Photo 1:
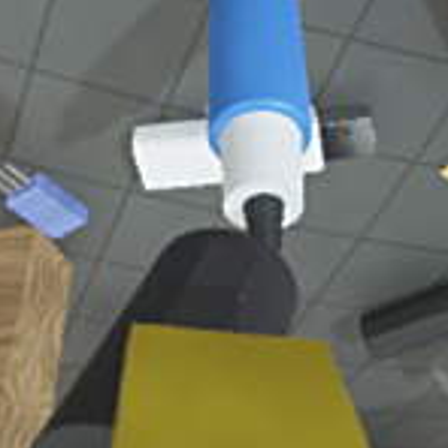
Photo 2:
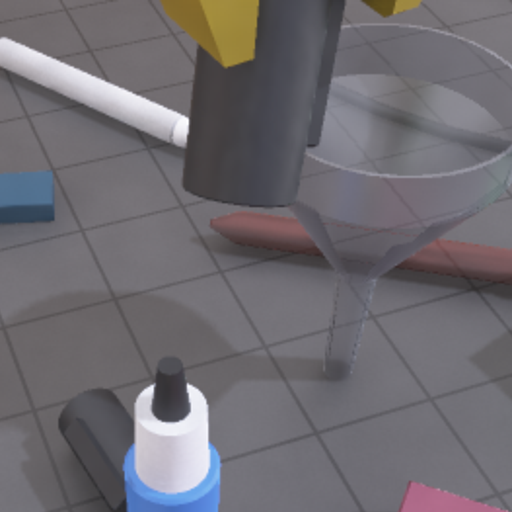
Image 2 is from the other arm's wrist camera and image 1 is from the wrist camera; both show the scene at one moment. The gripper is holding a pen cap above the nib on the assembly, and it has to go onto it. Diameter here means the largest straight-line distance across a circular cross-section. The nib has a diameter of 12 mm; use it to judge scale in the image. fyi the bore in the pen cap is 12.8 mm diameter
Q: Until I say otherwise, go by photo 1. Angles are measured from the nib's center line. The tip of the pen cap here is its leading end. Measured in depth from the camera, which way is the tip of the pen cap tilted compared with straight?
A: Away from the camera
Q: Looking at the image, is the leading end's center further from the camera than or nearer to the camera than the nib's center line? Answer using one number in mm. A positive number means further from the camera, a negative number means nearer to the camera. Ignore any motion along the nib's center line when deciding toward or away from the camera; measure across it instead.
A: -16.7
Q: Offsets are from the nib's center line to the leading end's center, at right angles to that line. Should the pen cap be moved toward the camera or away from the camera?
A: away from the camera
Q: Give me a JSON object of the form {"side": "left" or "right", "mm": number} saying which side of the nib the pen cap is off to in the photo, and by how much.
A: {"side": "left", "mm": 4.8}
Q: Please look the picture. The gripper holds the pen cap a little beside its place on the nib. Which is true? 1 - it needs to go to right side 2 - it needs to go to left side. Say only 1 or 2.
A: 1
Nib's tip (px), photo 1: [266, 256]
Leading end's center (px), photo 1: [224, 289]
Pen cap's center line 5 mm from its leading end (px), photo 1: [212, 315]
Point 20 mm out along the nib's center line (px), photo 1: [271, 386]
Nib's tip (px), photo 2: [170, 365]
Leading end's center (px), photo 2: [238, 194]
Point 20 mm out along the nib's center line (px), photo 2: [167, 248]
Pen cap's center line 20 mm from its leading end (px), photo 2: [263, 22]
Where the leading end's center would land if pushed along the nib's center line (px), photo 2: [233, 293]
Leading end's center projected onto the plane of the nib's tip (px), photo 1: [224, 173]
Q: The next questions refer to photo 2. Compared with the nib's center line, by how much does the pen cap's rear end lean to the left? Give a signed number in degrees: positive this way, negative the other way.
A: -6
